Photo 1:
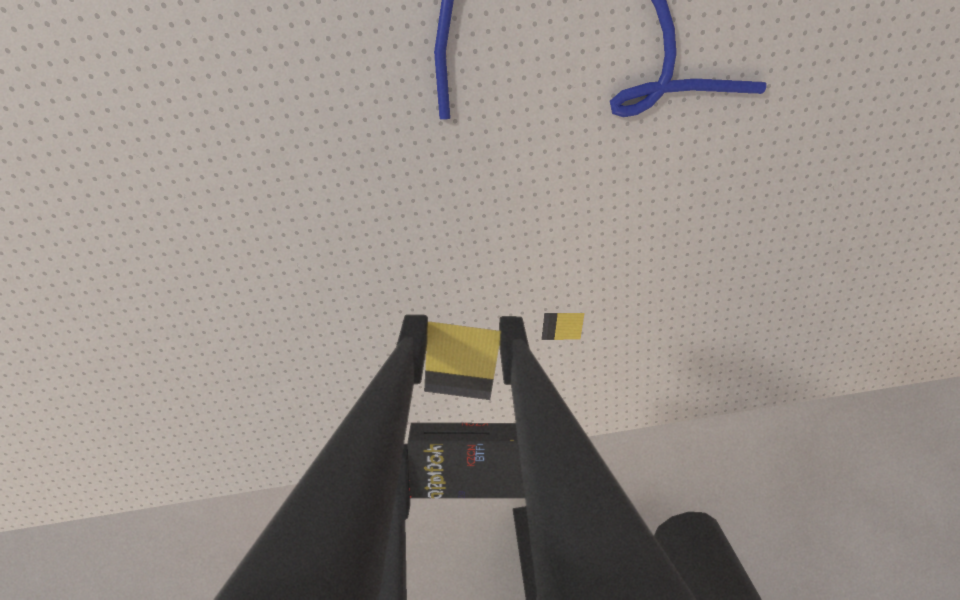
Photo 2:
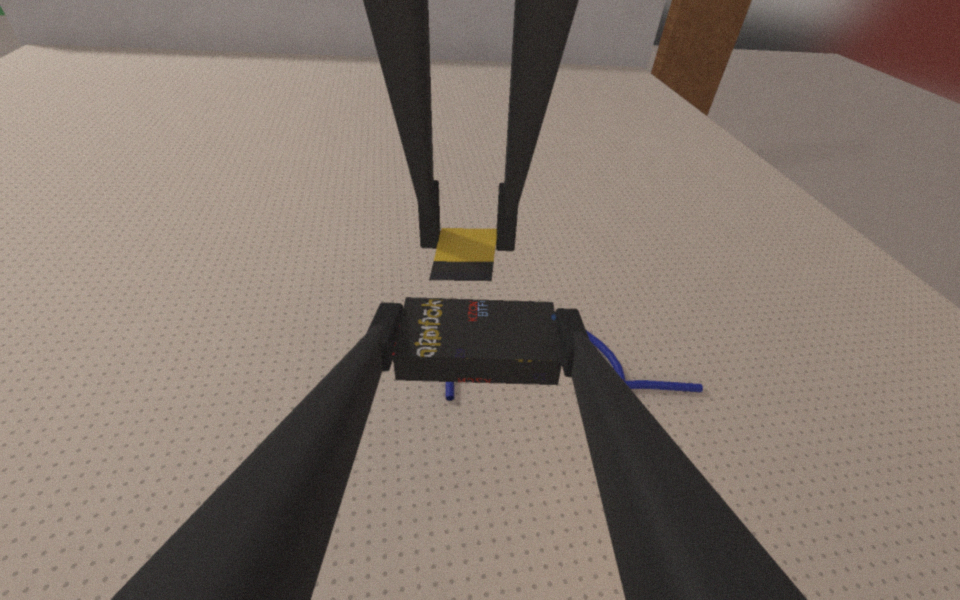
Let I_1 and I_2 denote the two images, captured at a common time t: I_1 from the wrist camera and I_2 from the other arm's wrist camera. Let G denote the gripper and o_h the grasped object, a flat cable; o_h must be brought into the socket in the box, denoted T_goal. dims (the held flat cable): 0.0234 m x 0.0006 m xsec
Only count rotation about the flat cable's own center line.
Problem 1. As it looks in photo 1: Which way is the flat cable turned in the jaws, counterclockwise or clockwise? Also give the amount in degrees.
clockwise, 6 deg

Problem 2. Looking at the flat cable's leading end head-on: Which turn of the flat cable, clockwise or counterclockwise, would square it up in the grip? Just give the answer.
clockwise

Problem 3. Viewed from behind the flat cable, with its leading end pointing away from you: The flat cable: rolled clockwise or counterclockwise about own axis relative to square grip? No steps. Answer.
clockwise

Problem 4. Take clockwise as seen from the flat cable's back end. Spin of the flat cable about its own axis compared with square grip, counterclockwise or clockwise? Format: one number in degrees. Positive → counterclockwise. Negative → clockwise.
-6
